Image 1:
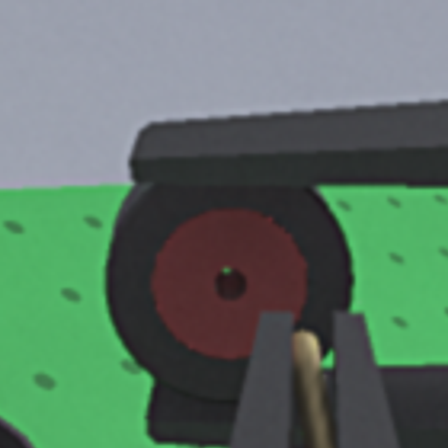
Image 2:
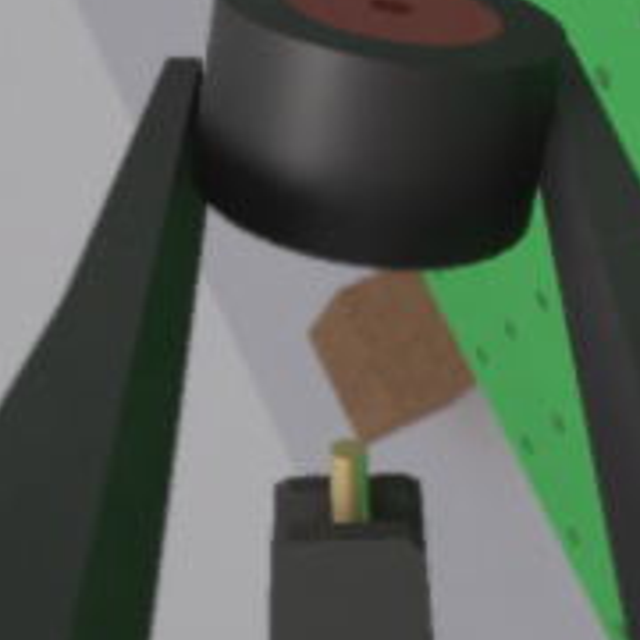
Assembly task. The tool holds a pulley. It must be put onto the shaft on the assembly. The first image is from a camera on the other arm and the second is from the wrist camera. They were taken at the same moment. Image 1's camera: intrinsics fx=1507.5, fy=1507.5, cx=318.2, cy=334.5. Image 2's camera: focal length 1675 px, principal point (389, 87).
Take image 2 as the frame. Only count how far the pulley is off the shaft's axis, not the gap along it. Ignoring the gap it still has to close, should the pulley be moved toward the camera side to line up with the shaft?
Yes
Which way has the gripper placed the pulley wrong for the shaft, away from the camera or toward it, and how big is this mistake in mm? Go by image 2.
Away from the camera, 8.3 mm.
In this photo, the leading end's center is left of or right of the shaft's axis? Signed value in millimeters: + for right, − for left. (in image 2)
2.0
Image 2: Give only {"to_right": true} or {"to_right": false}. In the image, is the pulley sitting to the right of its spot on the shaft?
{"to_right": true}
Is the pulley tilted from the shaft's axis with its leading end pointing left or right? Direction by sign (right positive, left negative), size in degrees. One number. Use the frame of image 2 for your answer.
-10
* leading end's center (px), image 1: (230, 284)
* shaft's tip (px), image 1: (301, 346)
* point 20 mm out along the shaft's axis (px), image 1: (289, 286)
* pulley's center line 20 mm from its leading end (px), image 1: (225, 257)
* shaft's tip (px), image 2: (348, 448)
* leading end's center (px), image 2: (360, 197)
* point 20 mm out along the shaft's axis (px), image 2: (344, 284)
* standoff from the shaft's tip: 26.3 mm
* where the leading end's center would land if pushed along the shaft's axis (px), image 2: (365, 408)
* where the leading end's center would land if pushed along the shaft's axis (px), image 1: (239, 362)
